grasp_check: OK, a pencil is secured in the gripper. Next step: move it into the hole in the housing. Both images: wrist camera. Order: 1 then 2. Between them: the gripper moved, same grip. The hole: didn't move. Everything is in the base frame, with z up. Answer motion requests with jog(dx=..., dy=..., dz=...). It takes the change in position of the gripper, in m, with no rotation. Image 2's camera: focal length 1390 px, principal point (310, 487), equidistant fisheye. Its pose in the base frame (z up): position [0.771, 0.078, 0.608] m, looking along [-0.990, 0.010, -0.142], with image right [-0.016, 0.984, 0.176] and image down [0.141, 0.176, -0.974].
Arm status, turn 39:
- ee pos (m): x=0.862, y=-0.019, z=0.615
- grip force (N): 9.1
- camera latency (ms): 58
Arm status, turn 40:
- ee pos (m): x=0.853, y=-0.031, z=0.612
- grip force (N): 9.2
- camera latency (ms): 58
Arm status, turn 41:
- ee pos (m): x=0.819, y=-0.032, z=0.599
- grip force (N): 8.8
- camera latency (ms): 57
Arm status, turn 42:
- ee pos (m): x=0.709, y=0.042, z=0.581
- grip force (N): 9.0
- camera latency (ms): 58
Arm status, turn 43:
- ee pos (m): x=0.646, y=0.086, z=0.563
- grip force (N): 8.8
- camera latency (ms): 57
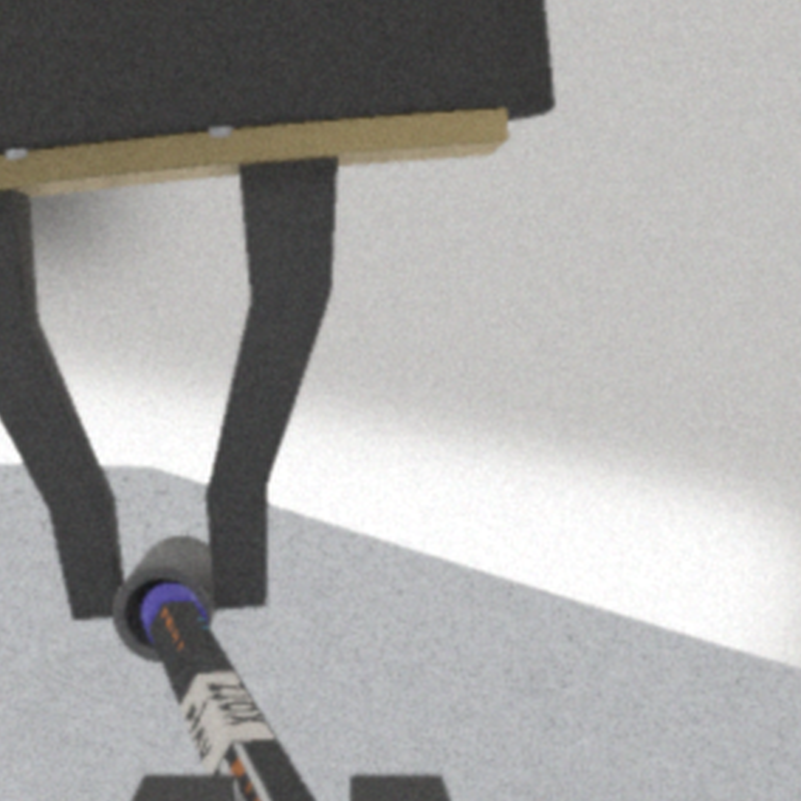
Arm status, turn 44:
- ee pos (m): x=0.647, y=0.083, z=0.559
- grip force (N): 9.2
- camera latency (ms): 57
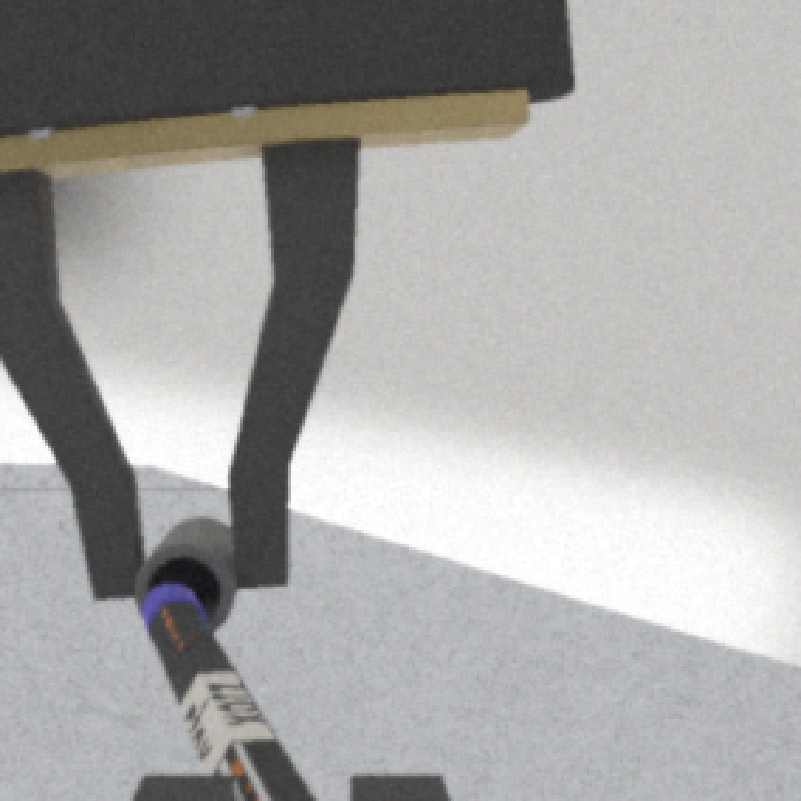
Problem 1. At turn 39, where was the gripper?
x=0.862, y=-0.019, z=0.615
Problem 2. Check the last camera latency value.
57 ms
